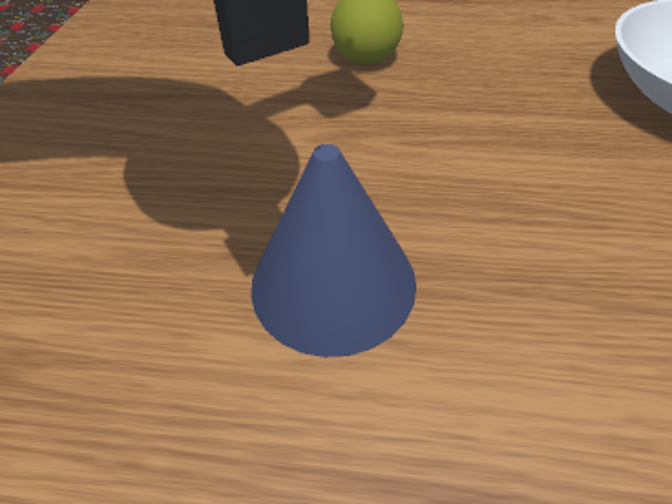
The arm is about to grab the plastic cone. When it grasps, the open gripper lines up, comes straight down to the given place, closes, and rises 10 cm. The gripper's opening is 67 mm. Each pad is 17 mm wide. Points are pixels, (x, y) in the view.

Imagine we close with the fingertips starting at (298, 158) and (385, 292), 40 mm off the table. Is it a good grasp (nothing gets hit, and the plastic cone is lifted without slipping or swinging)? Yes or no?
Yes
